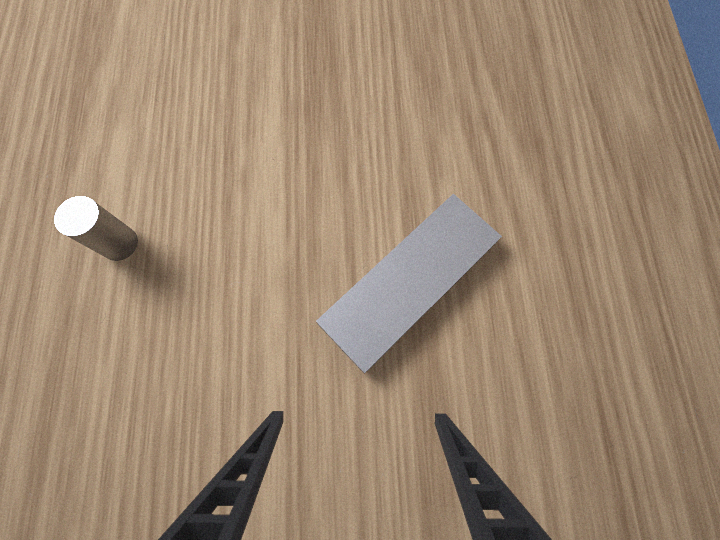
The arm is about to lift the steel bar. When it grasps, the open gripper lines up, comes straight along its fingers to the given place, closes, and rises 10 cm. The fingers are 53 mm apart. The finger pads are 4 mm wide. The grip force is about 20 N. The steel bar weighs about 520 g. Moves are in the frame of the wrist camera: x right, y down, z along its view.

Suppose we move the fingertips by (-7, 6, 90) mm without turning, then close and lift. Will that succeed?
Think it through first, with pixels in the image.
Open fingertips: (299, 370) and (393, 372)
Their height above the table: 20 mm
Way in: clear.
Between the pads: nothing. They close 7 mm short of it.
Answer: No.

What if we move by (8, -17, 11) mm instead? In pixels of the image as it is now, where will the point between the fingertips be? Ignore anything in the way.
(381, 362)

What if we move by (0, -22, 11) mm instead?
(359, 348)

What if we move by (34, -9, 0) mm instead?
(455, 391)

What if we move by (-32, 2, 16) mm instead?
(276, 408)

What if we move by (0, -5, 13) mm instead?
(359, 391)

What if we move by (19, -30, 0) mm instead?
(414, 331)

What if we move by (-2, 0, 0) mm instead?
(352, 417)

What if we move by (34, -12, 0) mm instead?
(455, 383)
